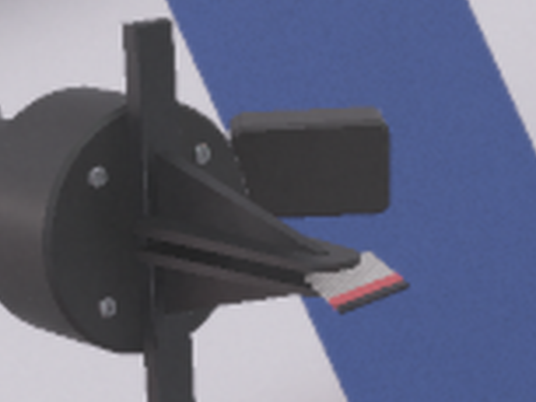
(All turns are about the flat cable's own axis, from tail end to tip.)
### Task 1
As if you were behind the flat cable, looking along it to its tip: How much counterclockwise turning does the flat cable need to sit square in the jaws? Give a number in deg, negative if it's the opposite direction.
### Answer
16
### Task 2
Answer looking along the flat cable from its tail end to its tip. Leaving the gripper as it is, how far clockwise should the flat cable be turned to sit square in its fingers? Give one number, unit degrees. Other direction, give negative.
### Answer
-16
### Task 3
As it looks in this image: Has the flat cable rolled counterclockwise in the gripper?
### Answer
yes
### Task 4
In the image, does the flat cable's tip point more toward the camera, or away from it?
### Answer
toward
